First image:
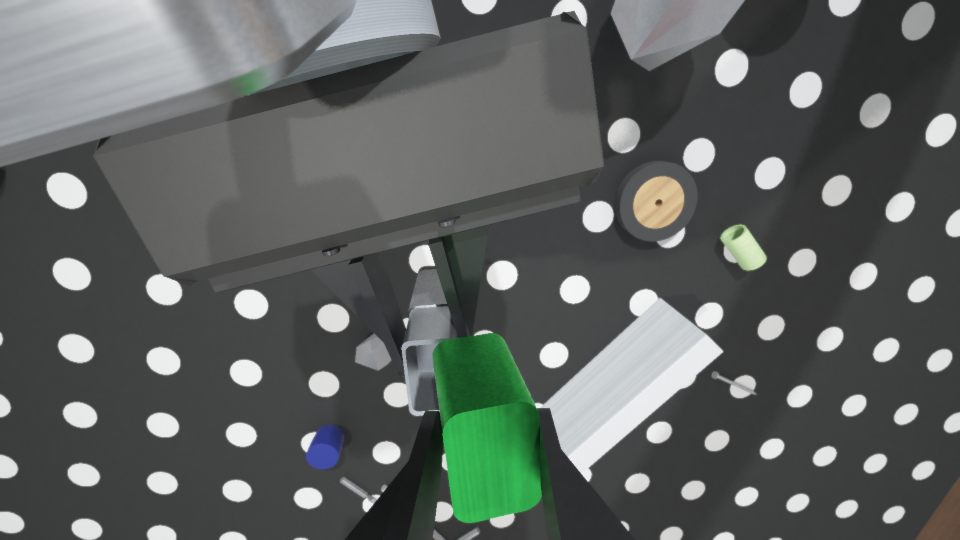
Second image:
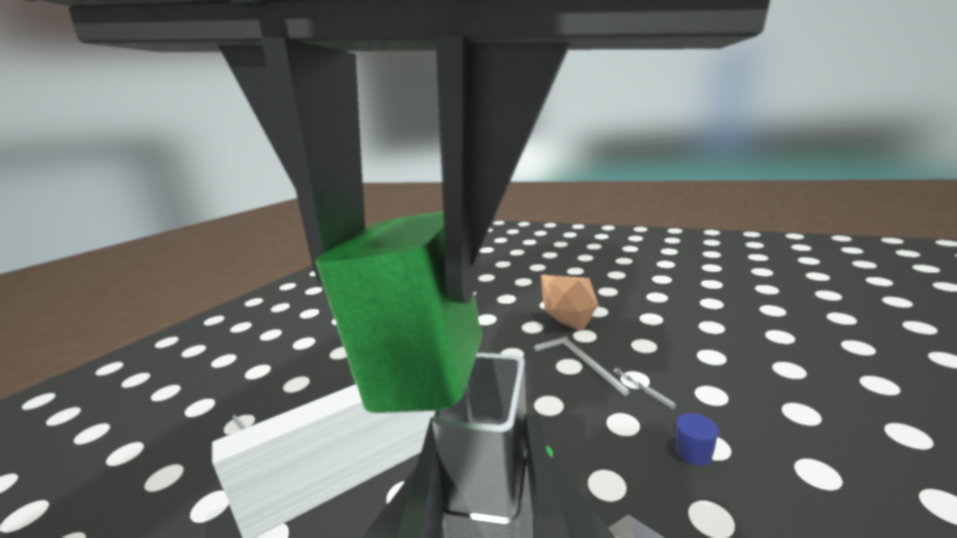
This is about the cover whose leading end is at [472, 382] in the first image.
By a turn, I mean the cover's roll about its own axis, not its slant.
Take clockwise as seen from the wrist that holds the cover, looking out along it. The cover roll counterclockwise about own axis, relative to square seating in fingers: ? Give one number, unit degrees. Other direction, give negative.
2
